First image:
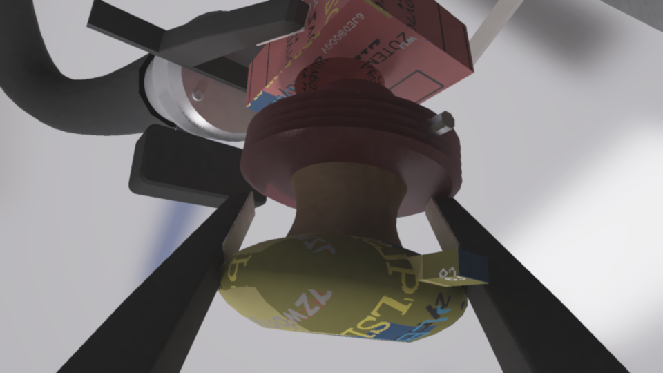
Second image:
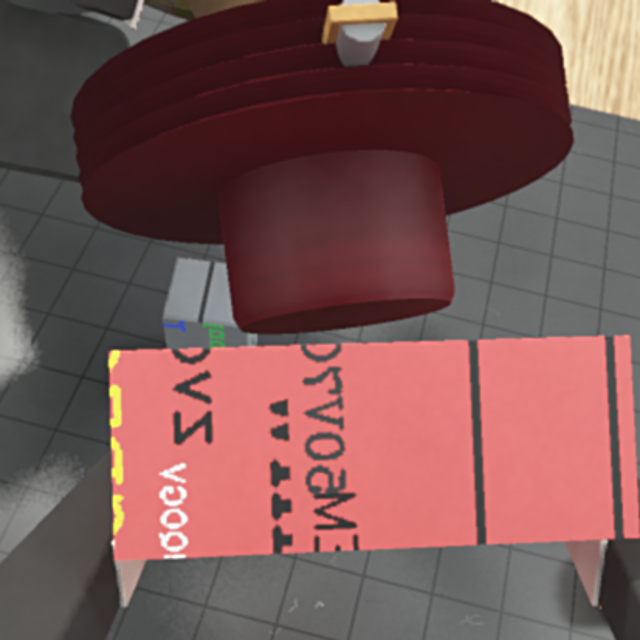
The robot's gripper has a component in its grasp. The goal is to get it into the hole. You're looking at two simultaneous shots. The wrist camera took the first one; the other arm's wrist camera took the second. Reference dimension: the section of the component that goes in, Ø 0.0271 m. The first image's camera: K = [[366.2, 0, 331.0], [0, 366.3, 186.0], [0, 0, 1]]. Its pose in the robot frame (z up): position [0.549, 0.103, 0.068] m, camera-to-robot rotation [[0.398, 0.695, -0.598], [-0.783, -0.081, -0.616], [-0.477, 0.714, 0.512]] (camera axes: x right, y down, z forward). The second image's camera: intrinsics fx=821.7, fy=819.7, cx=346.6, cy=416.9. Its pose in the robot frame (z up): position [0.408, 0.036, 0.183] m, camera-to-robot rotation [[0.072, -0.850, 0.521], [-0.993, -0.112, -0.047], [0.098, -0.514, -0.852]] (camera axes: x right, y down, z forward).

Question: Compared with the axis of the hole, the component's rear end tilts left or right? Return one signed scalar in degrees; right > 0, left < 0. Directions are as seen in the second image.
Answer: -5
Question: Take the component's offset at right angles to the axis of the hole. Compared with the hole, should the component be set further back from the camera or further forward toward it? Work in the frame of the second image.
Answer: Further forward
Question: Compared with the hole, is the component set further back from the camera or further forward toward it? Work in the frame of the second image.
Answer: Further back
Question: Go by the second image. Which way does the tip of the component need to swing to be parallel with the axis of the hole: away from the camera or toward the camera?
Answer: Toward
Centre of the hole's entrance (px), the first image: (339, 88)
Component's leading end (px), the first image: (354, 107)
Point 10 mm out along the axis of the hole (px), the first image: (339, 116)
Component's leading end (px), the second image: (345, 318)
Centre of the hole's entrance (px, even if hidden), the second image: (321, 373)
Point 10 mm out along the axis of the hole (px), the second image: (318, 289)
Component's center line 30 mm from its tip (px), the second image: (314, 73)
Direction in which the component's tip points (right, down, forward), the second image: [0.13, 0.99, 0.01]
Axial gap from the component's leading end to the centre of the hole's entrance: 0.7 cm
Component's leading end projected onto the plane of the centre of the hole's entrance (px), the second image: (347, 375)
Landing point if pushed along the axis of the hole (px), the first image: (354, 87)
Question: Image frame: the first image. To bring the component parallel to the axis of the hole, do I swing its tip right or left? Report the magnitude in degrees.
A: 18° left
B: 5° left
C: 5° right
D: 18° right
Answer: B
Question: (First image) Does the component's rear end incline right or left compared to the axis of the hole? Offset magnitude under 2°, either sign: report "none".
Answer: Left
